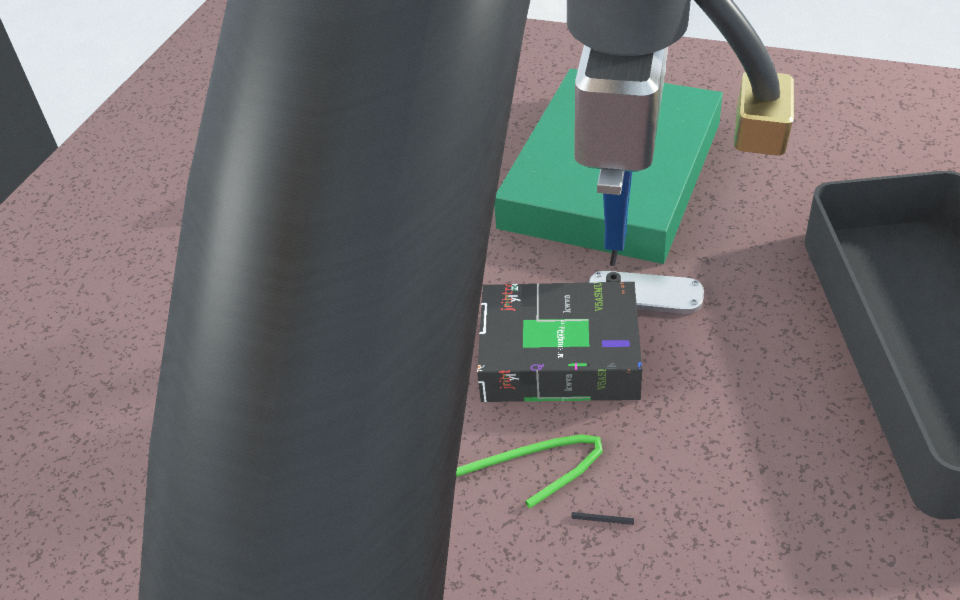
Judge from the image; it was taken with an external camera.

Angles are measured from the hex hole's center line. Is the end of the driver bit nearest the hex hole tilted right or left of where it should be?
left
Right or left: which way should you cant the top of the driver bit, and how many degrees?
Left, 7 degrees
